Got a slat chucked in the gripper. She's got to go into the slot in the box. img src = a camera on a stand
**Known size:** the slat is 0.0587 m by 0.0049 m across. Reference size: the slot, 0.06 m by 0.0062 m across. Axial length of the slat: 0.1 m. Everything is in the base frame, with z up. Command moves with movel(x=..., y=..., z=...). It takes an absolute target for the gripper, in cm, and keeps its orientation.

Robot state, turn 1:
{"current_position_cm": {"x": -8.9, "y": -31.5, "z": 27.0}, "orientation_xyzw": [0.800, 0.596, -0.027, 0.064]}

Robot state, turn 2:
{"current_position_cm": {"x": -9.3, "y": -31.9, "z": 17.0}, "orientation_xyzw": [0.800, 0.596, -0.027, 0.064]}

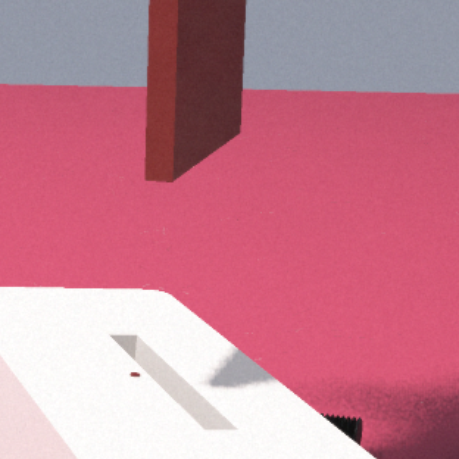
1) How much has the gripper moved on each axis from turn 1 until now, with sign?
{"x": -0.4, "y": -0.4, "z": -10.0}

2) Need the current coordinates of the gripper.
{"x": -9.3, "y": -31.9, "z": 17.0}
